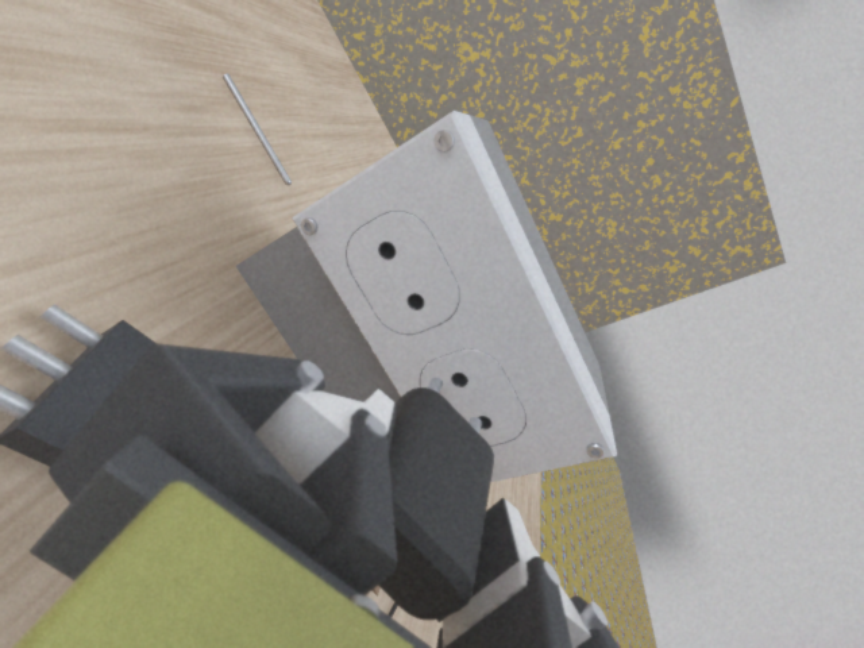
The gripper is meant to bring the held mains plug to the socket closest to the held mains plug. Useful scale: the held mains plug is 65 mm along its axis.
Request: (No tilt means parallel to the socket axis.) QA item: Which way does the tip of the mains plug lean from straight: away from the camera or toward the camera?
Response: The tip leans 6° away from the camera.
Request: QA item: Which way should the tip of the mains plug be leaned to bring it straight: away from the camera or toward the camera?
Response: The tip should be leaned 6° toward the camera.
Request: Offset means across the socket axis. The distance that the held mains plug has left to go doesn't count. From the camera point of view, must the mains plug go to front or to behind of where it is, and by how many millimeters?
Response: To behind, 2.0 mm
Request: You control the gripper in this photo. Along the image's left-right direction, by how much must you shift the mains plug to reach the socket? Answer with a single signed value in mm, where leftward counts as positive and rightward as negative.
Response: -5.0 mm
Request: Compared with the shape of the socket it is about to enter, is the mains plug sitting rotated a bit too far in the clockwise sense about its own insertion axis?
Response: No
